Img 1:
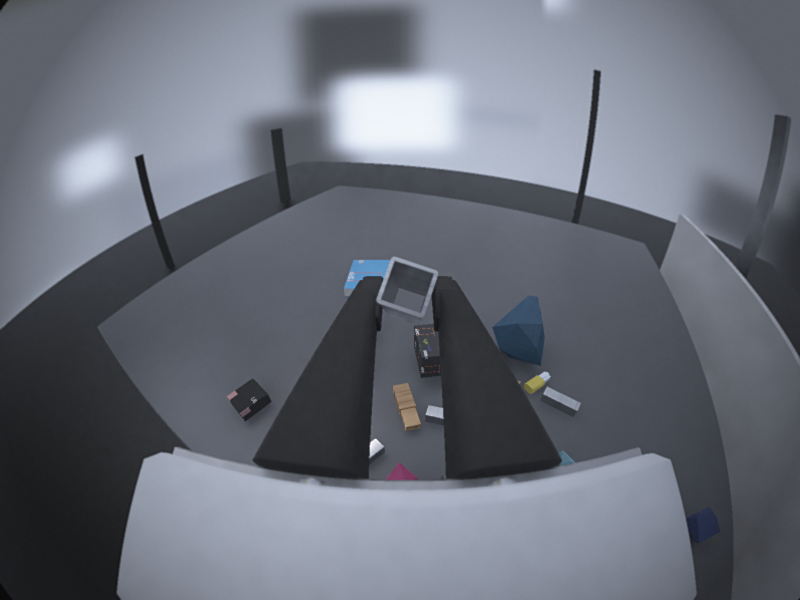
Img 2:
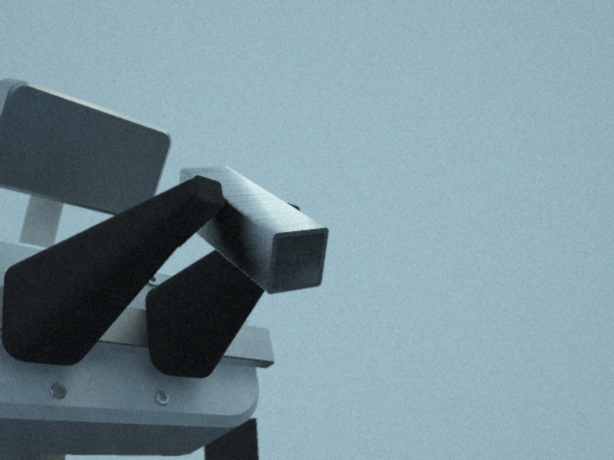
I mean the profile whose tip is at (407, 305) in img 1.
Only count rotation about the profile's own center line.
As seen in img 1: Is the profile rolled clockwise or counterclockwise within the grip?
clockwise

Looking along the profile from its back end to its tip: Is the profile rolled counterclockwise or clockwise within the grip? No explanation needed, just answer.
clockwise
